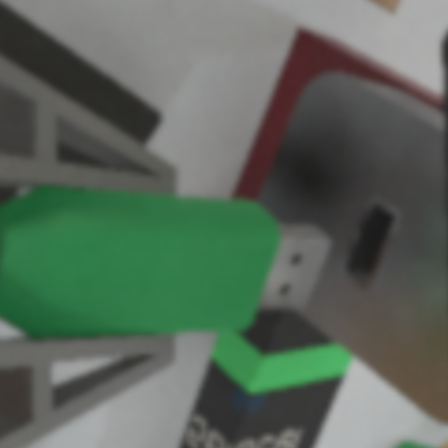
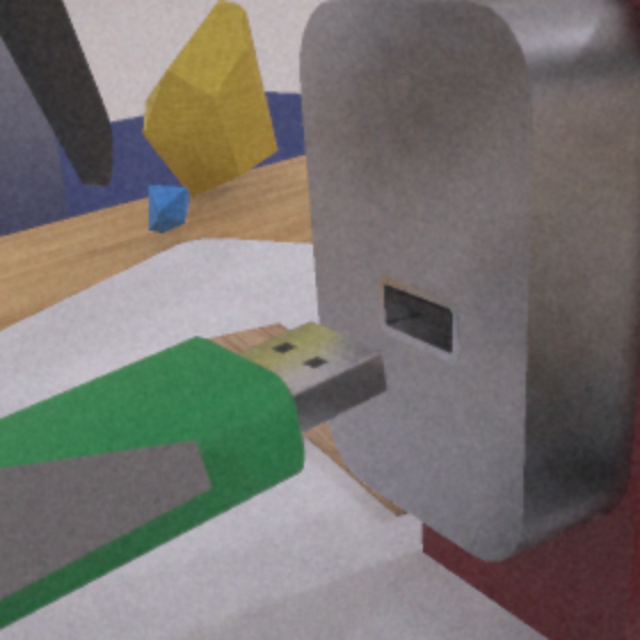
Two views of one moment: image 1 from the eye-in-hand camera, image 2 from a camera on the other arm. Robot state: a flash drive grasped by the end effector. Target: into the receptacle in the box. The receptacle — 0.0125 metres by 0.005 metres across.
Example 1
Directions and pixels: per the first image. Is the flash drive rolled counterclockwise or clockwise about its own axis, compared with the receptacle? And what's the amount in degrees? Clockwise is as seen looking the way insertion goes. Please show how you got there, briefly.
Across its tip, its midline runs from (297, 300) to (324, 233)
Matched to the receptacle, that would run from (297, 301) to (324, 232)
So it's rolled about 1° clockwise
Answer: Clockwise, 1°
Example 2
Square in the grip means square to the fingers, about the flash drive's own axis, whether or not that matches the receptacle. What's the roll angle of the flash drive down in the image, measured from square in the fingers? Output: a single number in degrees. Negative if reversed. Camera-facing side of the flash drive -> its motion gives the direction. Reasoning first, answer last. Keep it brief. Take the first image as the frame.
Across its tip, its midline runs from (297, 300) to (324, 233)
Square in the fingers, that would run from (310, 306) to (311, 228)
So it's rolled about 30° down in the image
Answer: 30
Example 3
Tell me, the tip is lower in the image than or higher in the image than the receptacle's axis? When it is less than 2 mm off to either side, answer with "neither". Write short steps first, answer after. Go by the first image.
Tip at (310, 267), receptacle at (369, 243)
Gap along the axis ≈ 12.0 mm
Pushed straight in, it lands at (359, 268)
Its miss has a component of 25.7 px down in the image
Scale that way ≈ 6.17 px/mm
Offset = 25.7 / 6.17 = 4.2 mm
Answer: Lower
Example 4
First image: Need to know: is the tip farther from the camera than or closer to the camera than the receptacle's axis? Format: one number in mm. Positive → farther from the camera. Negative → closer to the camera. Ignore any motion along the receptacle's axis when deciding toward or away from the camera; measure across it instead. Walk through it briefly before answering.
The first image: tip at (310, 267), receptacle at (369, 243)
The second image: tip at (348, 354), receptacle at (417, 317)
Let g be the gap along the axis, d the offset away from the first image's camera, and s the offset downward in the first image
s ≈ 4.2 mm
In the first image it looks 8.8 mm out along the axis: 0.61 g + 0.79 d - 0.02 s = 8.8
In the second image it looks 7.6 mm out along the axis: 0.83 g - 0.04 d - 0.56 s = 7.6
Solving: g = 12.1 mm, d = 1.9 mm
Answer: 1.9
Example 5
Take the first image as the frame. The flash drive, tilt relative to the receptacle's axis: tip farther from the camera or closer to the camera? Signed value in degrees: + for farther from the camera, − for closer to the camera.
-8
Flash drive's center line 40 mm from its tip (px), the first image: (68, 263)
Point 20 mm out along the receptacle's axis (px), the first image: (285, 238)
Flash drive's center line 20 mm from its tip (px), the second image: (177, 434)
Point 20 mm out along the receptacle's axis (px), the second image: (257, 362)
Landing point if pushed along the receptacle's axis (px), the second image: (443, 326)
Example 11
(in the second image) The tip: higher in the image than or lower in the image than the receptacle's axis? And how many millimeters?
Lower, 1.7 mm
